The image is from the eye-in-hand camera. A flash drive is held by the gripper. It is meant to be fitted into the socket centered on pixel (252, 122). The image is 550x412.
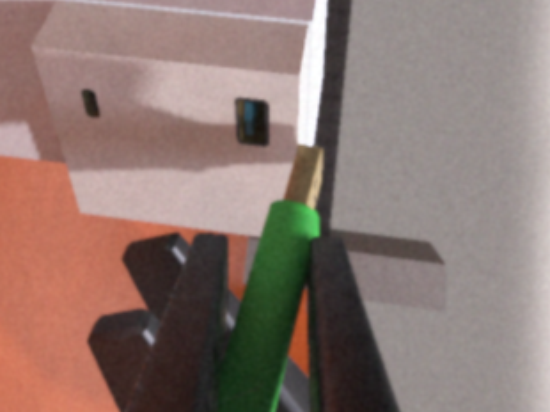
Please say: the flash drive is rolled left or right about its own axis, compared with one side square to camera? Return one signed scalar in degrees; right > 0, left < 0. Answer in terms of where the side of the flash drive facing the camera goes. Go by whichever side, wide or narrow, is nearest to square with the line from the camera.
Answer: -7
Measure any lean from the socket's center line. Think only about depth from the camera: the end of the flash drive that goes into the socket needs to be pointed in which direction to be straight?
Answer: Away from the camera
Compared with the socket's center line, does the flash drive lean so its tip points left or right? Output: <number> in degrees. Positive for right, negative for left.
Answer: 6
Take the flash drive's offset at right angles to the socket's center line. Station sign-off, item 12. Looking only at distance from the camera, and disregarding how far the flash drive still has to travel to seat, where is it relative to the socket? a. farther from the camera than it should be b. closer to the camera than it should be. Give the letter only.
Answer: a
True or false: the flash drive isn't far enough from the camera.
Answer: False
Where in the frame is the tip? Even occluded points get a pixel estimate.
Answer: (310, 161)
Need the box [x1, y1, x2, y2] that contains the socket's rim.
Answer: [238, 99, 266, 144]
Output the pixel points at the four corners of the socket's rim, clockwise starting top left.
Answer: (238, 99), (265, 102), (266, 144), (240, 141)
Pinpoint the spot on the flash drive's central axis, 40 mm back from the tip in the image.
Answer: (250, 381)
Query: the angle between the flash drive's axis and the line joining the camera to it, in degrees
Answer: 60°
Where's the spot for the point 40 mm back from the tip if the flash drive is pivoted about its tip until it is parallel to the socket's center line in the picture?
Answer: (281, 378)
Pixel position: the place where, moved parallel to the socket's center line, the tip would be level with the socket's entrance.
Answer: (312, 143)
